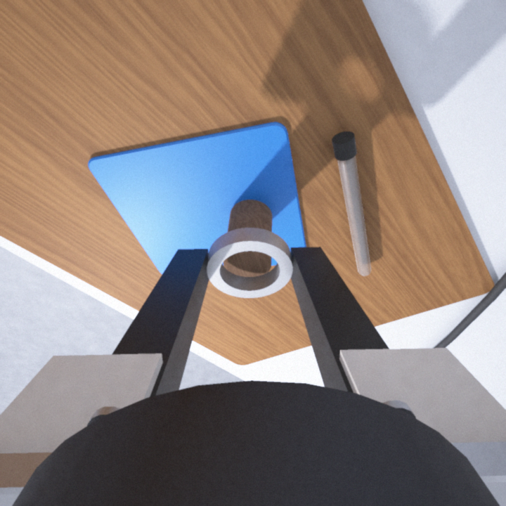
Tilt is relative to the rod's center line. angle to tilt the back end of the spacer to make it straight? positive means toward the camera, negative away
-3°
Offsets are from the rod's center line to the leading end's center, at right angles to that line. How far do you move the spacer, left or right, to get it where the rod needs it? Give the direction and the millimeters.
1 mm left
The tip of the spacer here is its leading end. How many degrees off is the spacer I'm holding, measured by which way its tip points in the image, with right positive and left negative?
-4°
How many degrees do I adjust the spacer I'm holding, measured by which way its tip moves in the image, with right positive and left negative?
4°
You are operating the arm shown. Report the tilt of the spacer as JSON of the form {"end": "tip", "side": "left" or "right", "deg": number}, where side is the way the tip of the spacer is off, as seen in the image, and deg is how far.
{"end": "tip", "side": "left", "deg": 4}
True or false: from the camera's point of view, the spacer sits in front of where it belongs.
True
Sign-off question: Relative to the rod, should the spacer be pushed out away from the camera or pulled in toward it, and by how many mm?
Out away from the camera, 10 mm
